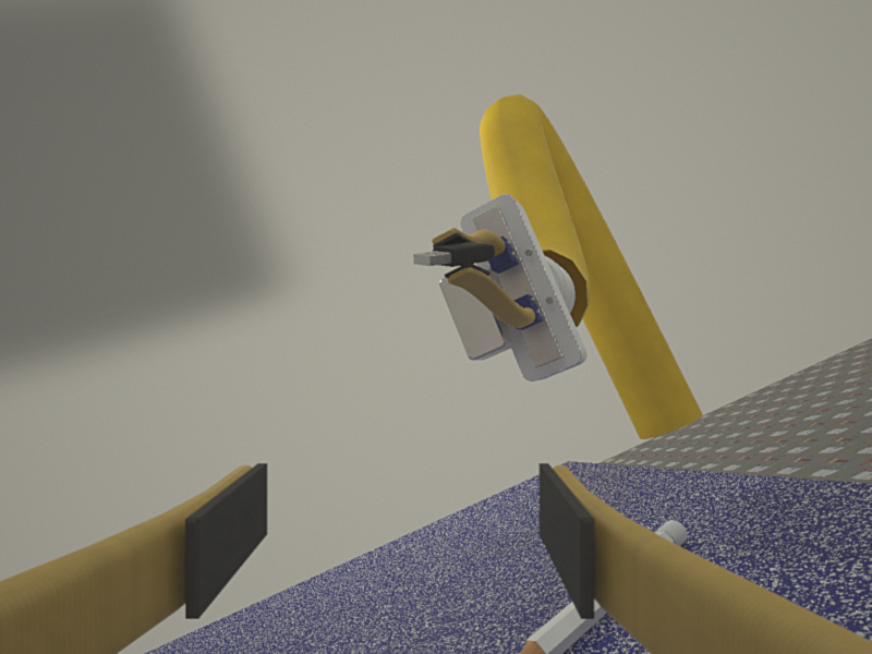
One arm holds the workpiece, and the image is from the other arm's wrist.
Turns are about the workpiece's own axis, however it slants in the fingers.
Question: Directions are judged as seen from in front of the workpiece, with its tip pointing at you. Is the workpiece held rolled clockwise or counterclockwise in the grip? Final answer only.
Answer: Clockwise

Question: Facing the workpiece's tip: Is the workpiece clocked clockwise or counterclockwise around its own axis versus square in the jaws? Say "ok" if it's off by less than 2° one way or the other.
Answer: Clockwise
